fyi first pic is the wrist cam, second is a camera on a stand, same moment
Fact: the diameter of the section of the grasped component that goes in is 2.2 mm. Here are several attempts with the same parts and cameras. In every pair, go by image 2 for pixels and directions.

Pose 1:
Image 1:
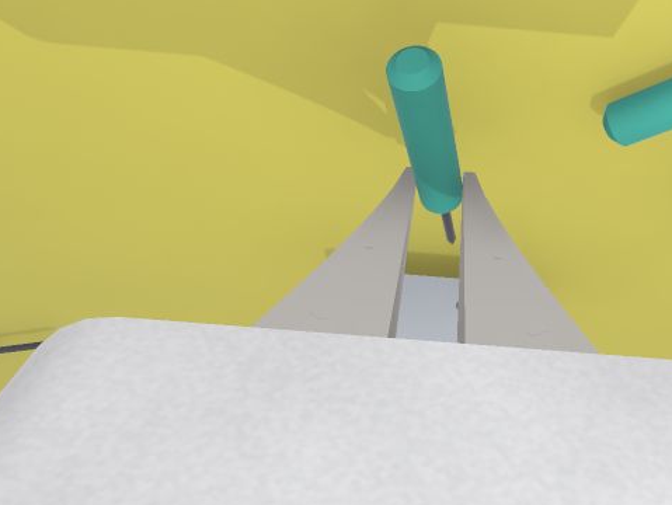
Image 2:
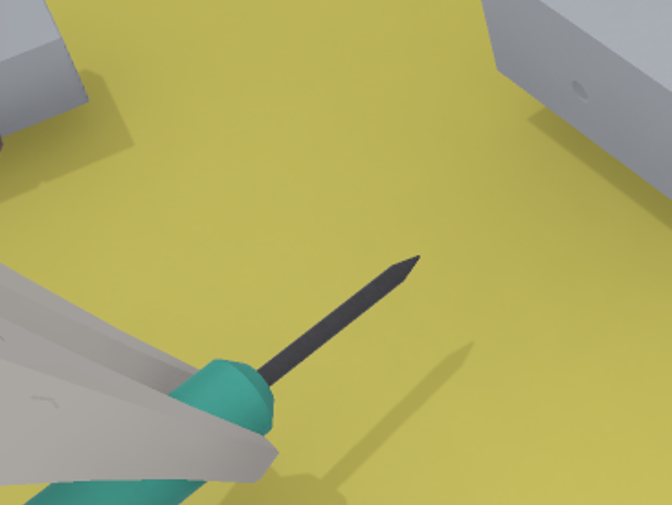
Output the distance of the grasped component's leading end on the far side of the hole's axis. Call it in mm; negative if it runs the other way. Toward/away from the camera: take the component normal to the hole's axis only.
-0.2
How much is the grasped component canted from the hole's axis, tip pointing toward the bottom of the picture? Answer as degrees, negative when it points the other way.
-3
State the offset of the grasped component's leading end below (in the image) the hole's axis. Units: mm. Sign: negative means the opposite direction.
5.3
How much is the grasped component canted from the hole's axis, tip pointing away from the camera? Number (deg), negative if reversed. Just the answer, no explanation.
9
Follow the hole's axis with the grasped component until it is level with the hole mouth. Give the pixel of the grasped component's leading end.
(605, 128)
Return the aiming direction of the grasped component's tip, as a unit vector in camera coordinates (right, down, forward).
[0.64, -0.53, 0.56]

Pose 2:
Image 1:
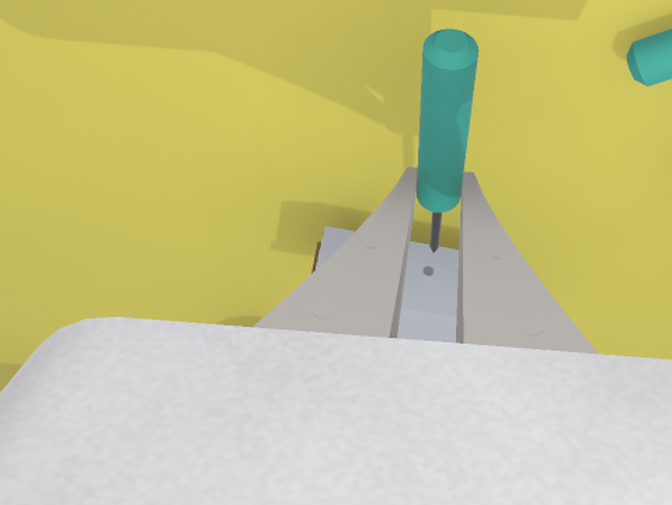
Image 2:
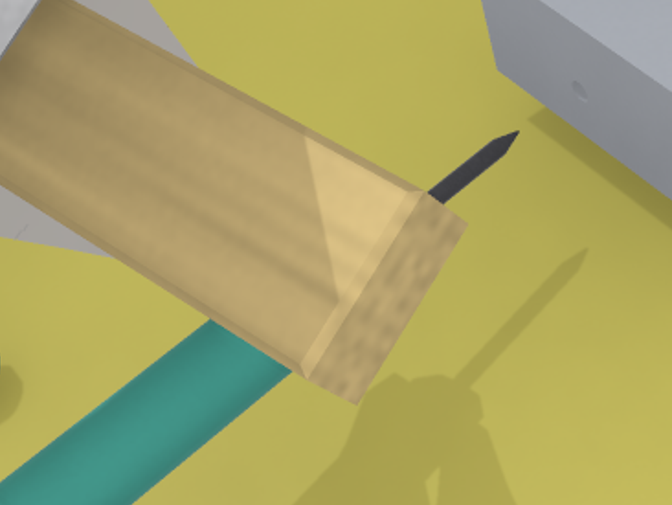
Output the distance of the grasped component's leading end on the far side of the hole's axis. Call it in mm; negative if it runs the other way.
-1.3
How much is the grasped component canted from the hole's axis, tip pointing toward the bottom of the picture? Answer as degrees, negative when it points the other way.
-4
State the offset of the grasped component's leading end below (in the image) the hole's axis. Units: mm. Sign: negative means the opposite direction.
-0.1
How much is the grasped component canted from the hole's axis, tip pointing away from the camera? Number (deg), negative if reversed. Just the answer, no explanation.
11
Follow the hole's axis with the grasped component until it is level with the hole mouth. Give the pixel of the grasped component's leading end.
(583, 88)
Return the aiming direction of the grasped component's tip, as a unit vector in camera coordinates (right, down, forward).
[0.61, -0.54, 0.58]

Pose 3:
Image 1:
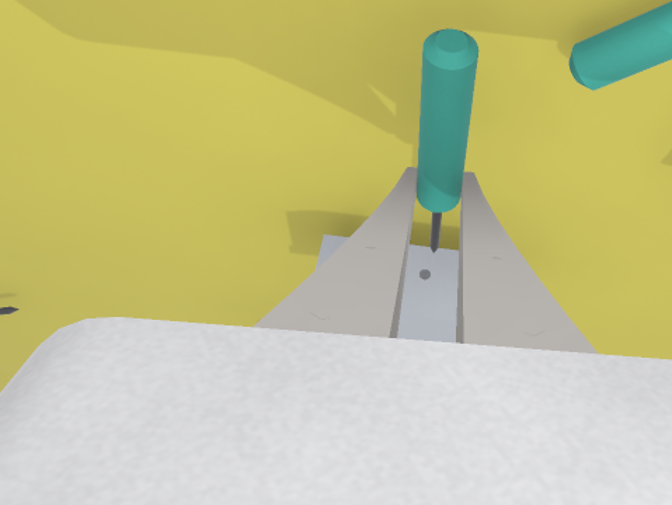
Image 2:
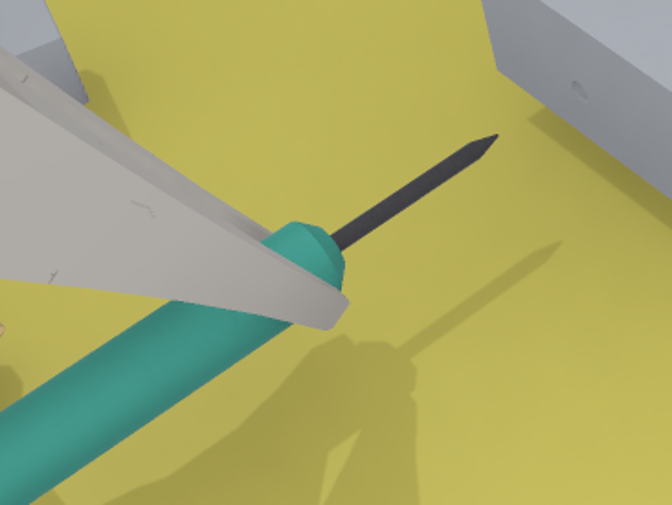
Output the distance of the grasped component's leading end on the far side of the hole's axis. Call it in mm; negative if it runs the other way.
1.4
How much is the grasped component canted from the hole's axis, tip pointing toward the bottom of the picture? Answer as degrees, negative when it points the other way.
0
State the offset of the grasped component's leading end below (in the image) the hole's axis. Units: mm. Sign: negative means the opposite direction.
-1.1
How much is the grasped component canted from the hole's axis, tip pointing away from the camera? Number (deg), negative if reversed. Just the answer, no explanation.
0
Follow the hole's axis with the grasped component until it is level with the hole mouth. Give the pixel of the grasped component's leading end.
(570, 86)
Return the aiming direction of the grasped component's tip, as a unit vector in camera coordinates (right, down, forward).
[0.74, -0.52, 0.42]

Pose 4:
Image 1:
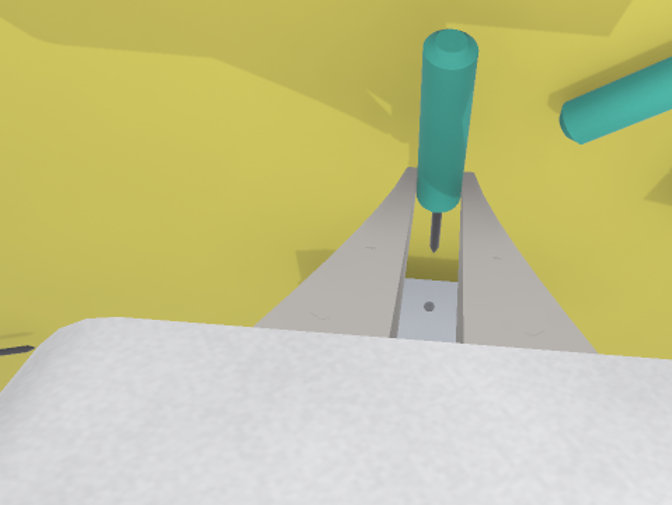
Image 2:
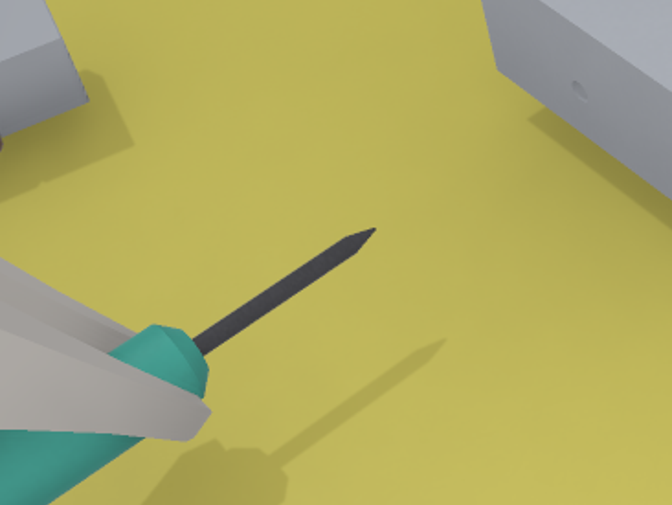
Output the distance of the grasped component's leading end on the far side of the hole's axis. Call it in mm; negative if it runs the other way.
0.0
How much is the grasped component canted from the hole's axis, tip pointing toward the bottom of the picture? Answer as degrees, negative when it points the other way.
0
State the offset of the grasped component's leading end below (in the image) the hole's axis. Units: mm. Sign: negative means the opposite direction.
0.0
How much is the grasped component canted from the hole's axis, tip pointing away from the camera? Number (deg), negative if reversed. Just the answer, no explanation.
0
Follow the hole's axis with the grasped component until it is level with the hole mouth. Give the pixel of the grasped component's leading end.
(579, 91)
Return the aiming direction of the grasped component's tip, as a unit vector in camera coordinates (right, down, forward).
[0.74, -0.52, 0.42]

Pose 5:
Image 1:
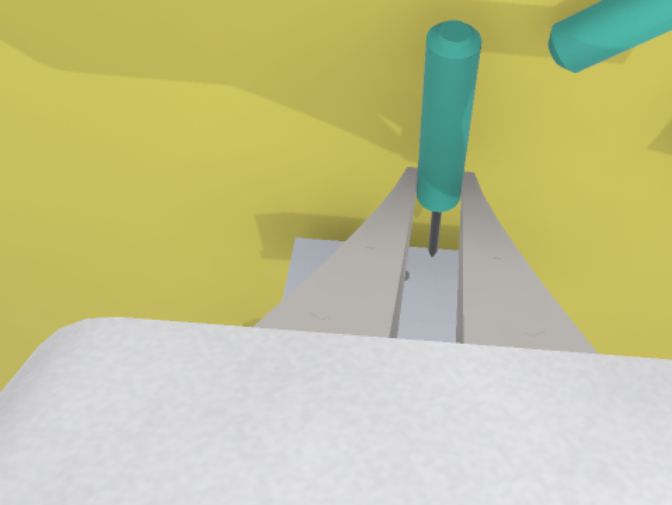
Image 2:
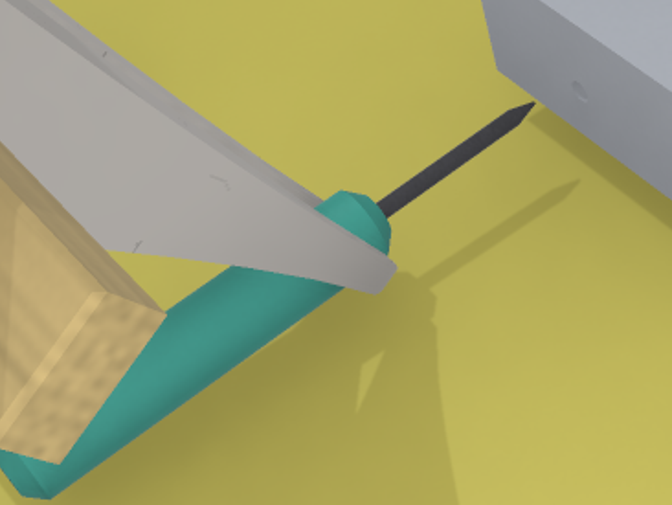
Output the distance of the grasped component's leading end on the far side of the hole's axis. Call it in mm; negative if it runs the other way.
7.2
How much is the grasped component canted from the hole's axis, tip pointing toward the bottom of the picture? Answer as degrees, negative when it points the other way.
-2
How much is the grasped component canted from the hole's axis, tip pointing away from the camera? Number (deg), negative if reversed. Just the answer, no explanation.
-2
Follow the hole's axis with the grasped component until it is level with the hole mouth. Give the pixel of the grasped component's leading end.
(551, 91)
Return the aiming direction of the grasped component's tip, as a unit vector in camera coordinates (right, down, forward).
[0.74, -0.55, 0.38]

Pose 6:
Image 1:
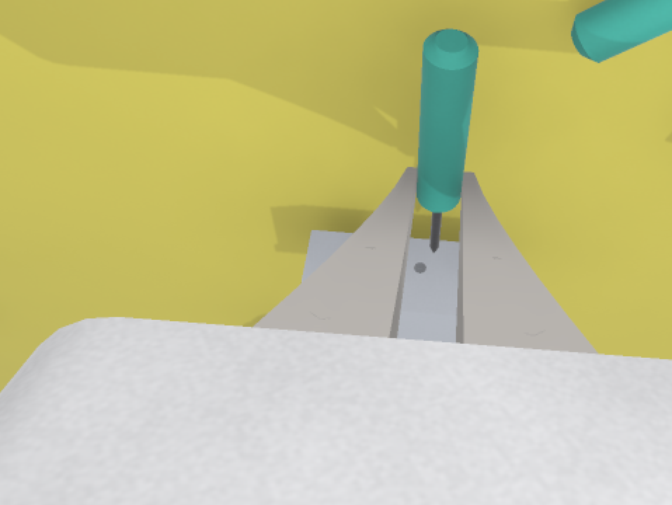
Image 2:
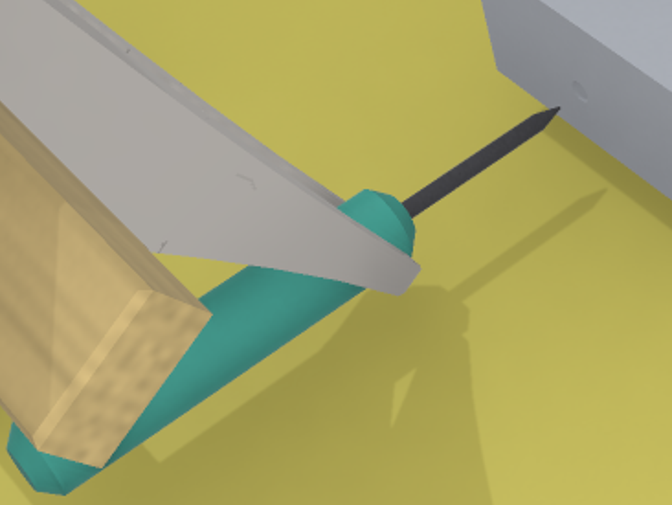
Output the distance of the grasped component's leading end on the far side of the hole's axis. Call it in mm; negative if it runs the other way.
4.6
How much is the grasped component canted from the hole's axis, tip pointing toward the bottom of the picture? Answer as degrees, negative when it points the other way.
0
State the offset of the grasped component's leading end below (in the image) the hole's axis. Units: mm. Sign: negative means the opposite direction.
0.3
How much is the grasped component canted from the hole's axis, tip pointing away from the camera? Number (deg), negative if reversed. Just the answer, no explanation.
0
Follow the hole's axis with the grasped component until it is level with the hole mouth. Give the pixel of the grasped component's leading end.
(568, 101)
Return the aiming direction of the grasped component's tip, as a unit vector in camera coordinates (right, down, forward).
[0.74, -0.52, 0.43]
